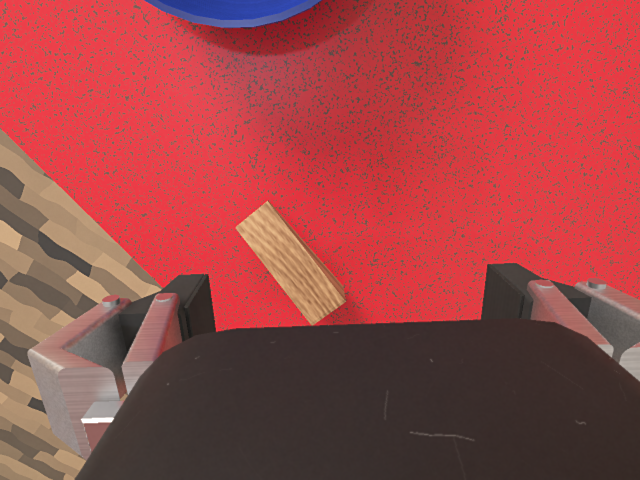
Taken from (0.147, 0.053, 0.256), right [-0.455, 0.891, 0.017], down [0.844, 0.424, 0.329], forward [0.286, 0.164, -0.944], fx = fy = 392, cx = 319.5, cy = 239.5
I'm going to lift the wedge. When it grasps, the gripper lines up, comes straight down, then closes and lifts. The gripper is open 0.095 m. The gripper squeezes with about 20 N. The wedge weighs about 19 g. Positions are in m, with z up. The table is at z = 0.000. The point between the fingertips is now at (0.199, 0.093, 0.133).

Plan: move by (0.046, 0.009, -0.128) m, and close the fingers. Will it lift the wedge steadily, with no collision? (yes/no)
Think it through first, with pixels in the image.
Open fingertips: (243, 272) and (380, 267)
Their height above the table: 0.006 m
Way in: clear.
The fingers overlap it by 0.016 m from their tips.
Width at the pads: 0.043 m
Once gripped, the pads press on it head-on.
Weight: about 19 g
Center of mass: (300, 272), 0.001 m horizontally from the middle of where it's gripped
The pads can hold that.
Answer: yes
